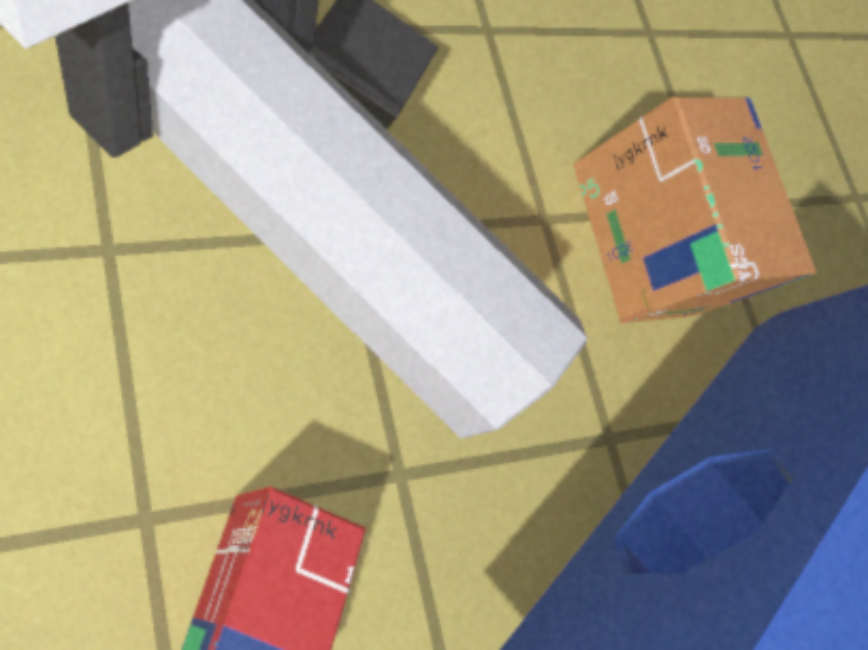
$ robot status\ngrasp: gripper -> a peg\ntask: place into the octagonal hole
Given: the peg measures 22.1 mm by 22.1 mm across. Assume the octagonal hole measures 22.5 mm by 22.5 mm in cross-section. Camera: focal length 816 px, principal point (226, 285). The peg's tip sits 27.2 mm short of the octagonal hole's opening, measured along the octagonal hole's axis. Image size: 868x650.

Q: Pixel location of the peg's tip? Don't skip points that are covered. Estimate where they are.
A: (522, 380)
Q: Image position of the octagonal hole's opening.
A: (696, 510)
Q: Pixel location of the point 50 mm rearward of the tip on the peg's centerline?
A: (272, 133)
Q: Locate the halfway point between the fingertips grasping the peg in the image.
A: (195, 81)
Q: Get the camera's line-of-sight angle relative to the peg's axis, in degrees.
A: 74.4°
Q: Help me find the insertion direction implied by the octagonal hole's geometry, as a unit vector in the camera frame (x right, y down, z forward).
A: [0.64, 0.77, -0.07]
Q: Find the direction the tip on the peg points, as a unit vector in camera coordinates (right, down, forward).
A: [0.70, 0.71, -0.05]
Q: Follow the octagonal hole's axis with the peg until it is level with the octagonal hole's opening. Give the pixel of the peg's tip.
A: (652, 532)
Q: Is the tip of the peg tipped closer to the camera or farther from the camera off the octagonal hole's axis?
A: Farther
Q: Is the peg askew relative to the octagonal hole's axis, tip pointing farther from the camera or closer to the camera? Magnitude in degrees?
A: Farther, 2.4°
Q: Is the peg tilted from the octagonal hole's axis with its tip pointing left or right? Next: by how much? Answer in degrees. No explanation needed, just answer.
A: Right, 4.8°
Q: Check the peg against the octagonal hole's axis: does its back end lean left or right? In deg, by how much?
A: Left, 4.8°
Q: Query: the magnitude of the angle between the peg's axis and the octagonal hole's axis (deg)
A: 5.3°
